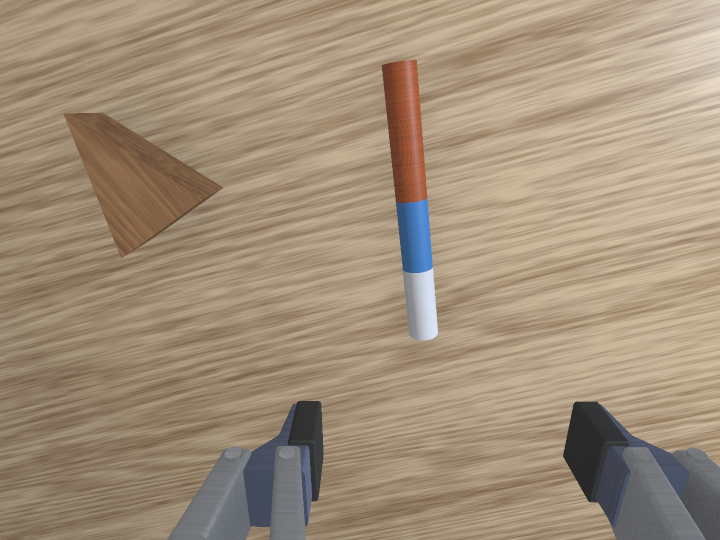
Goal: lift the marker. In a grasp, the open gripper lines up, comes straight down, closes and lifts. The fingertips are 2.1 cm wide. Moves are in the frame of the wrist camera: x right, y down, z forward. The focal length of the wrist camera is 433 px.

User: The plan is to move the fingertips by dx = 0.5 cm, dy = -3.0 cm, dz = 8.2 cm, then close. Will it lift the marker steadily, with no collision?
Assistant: No

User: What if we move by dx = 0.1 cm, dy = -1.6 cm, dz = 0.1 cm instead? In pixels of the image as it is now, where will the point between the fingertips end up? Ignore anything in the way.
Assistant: (447, 380)

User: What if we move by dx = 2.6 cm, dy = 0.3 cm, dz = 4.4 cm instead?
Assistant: (484, 399)
